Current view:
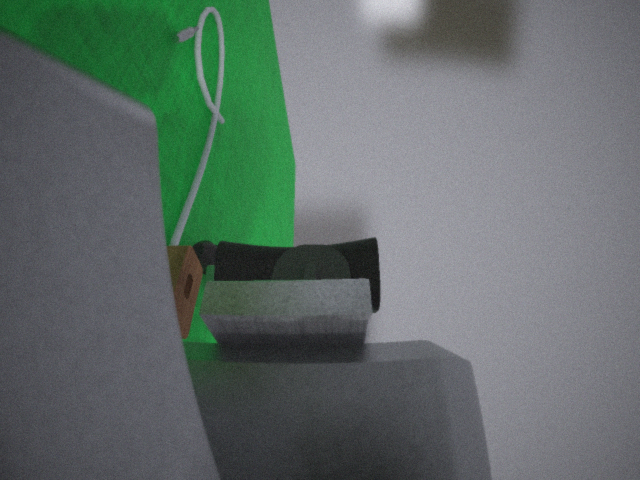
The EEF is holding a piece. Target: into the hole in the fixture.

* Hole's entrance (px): [188, 286]
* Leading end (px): [207, 278]
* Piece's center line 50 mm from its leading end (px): [347, 277]
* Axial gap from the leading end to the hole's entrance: 10.1 mm
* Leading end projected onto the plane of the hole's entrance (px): [182, 278]

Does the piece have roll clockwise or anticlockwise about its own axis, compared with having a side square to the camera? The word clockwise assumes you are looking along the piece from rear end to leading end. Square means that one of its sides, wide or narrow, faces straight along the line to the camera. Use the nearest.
Clockwise

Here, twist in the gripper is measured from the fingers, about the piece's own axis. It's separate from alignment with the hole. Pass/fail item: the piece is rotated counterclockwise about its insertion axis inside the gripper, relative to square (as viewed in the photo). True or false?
True

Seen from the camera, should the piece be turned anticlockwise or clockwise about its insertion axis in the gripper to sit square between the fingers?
Clockwise

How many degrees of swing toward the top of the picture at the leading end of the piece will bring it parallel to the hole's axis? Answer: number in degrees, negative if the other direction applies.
0

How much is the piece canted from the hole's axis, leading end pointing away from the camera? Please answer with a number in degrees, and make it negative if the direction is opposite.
0

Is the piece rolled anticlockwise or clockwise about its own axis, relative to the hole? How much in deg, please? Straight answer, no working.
Anticlockwise, 24°

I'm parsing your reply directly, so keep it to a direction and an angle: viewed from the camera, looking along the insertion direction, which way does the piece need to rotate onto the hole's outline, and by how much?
clockwise 24°

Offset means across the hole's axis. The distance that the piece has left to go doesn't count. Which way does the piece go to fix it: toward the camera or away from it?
Away from the camera, 5.3 mm.
